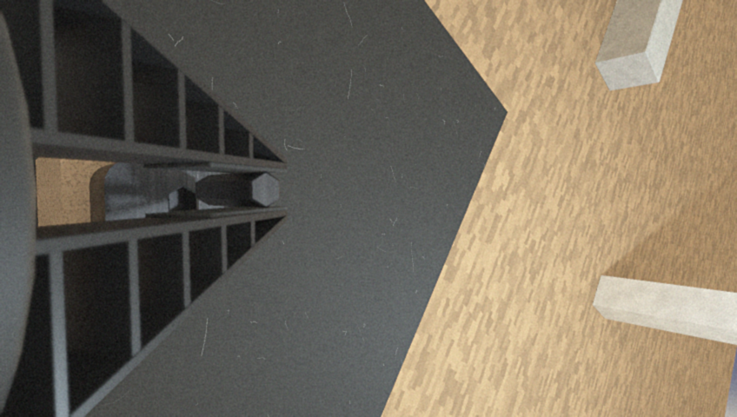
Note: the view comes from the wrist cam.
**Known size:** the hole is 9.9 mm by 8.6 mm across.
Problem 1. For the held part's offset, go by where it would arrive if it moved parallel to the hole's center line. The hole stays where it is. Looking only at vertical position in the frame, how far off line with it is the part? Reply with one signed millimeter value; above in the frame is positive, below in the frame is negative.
+3.7 mm

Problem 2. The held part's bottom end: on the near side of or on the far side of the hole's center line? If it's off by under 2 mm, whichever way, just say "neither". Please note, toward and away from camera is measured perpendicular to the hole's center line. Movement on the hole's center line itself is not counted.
Far side

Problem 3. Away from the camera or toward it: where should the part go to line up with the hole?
Toward it
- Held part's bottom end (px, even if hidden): (207, 190)
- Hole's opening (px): (183, 201)
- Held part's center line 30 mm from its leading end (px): (250, 189)
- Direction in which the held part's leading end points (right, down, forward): [-0.63, -0.03, 0.77]
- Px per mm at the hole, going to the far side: 3.2
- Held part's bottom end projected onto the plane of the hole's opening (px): (194, 190)
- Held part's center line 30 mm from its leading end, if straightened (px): (250, 189)
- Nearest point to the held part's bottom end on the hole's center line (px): (196, 202)
